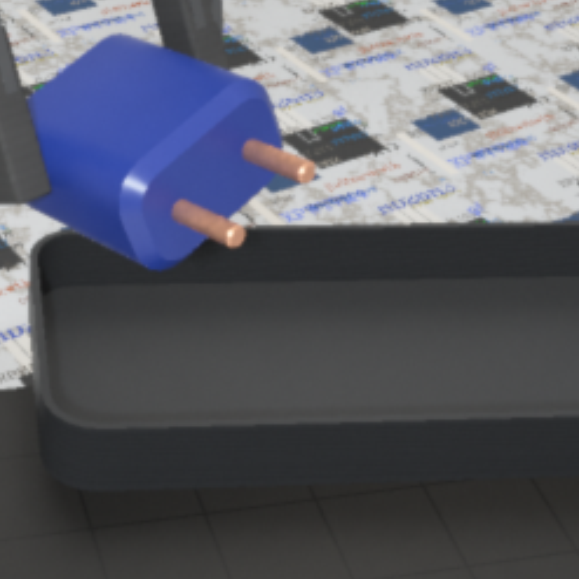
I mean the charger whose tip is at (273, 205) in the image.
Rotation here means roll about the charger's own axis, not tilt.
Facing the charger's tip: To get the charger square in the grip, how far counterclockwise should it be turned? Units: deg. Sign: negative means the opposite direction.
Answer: -19.7
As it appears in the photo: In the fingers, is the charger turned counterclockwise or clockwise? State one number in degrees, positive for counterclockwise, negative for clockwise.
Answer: 19.7
